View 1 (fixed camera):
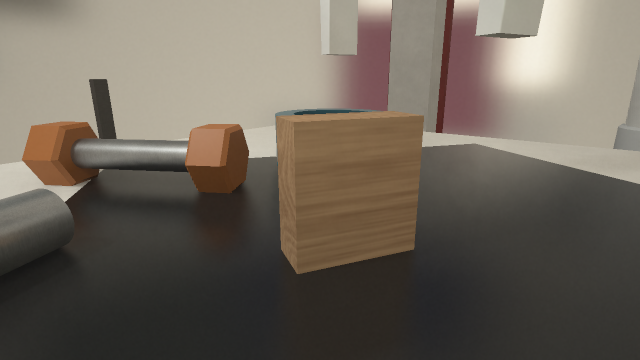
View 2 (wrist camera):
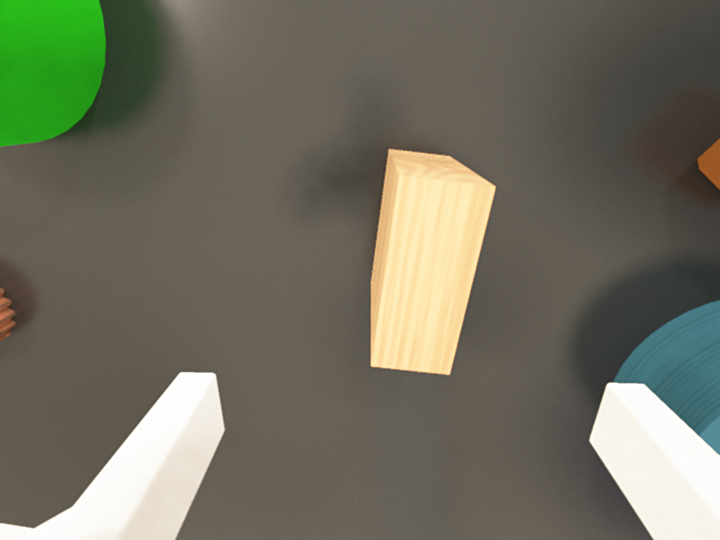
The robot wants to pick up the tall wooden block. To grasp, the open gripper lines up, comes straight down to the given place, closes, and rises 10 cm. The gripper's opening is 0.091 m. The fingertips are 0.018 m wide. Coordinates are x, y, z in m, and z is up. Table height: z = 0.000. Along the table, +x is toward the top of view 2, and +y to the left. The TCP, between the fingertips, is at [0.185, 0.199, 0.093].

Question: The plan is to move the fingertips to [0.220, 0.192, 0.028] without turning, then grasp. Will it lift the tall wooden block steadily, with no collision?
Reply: Yes.

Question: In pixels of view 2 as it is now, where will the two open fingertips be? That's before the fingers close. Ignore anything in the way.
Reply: [291, 201] and [546, 205]

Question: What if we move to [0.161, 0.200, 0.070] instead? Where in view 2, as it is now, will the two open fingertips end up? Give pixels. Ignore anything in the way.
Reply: [253, 412] and [539, 420]

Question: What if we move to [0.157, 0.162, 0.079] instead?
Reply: [370, 447] and [676, 456]

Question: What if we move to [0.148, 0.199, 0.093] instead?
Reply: [238, 507] and [566, 518]

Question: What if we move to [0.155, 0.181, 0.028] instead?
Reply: [326, 353] and [543, 358]
